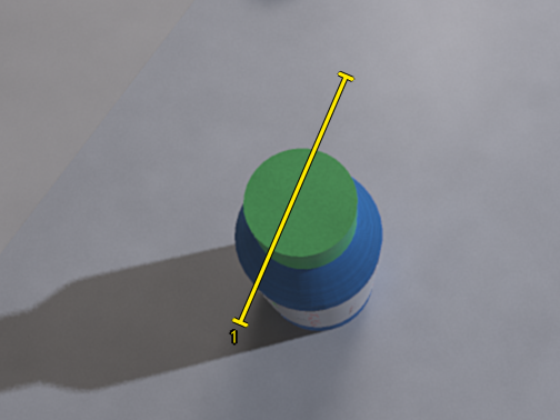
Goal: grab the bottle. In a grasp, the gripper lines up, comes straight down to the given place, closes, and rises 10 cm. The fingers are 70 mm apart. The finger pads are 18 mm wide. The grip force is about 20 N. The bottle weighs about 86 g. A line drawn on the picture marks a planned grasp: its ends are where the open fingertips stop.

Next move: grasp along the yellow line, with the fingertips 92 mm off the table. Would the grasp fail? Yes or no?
No
